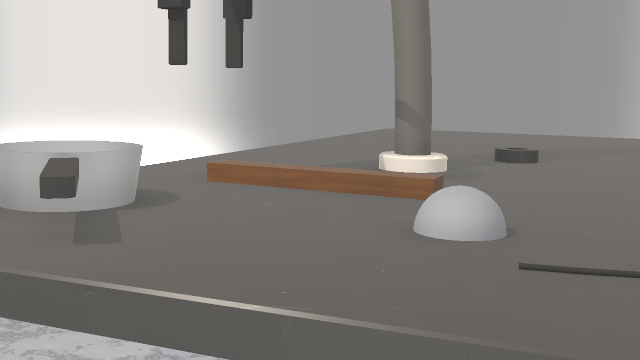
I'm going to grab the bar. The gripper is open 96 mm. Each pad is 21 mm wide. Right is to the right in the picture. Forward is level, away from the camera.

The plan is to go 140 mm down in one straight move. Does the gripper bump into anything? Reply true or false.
true
